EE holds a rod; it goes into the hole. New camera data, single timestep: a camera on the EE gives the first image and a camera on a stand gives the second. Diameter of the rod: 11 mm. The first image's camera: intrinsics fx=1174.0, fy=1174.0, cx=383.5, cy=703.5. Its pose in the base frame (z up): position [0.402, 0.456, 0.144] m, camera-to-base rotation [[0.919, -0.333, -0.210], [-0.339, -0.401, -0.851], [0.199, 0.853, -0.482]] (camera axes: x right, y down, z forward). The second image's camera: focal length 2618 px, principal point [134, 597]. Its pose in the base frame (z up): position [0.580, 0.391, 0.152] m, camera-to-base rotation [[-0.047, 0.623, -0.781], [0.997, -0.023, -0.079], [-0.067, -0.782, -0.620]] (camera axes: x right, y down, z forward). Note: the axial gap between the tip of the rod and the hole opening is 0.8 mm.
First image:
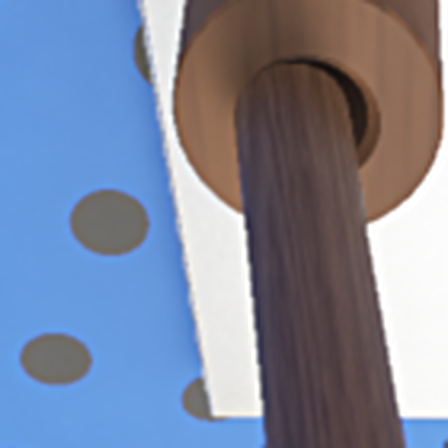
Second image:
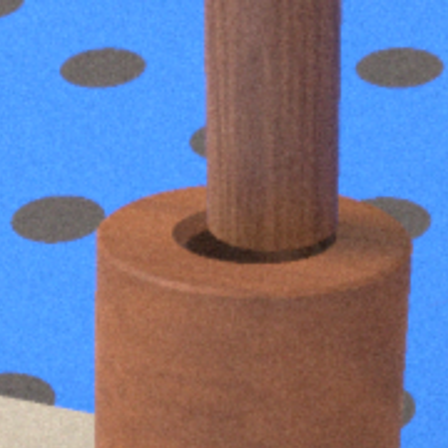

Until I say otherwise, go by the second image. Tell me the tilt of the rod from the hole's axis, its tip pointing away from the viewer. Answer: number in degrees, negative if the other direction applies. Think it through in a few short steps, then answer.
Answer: If it were straight, the rod would be seen about 70° from end-on
It's seen about 64° from end-on
Its rear end leans 70 - 64 = 6° toward the viewer, so its tip points away from the viewer
Answer: +6
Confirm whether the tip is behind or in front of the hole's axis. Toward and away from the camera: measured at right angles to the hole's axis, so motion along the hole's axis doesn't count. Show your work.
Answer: The second image: tip at [272, 221], hole at [253, 234]
The first image: tip at [291, 119], hole at [309, 123]
Let g be the gap along the axis, d the offset away from the second image's camera, and s the offset to the right in the second image
s ≈ 1.5 mm
In the second image it looks 1.2 mm out along the axis: 0.94 g + 0.35 d = 1.2
In the first image it looks -1.8 mm across the axis (right is positive): -0.9 d - 0.43 s = -1.8
Solving: g = 0.8 mm, d = 1.3 mm
Answer: behind
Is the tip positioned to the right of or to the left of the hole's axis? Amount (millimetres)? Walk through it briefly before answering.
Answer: Tip at [272, 221], hole at [253, 234]
Gap along the axis ≈ 0.8 mm
Pushed straight in, it lands at [272, 229]
Its miss has a component of 18.1 px to the right
Scale that way ≈ 11.98 px/mm
Offset = 18.1 / 11.98 = 1.5 mm
Answer: right, 1.5 mm
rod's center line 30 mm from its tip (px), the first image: [321, 341]
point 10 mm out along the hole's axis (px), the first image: [306, 191]
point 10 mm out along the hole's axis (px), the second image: [257, 118]
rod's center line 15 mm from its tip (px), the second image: [272, 52]
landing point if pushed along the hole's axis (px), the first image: [291, 114]
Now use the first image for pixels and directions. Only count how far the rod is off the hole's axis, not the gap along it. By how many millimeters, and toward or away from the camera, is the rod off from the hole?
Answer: 0.8 mm toward the camera.
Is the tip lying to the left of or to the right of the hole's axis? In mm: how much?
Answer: left, 1.8 mm
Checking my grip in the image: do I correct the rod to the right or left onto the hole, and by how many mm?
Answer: Right, 1.8 mm
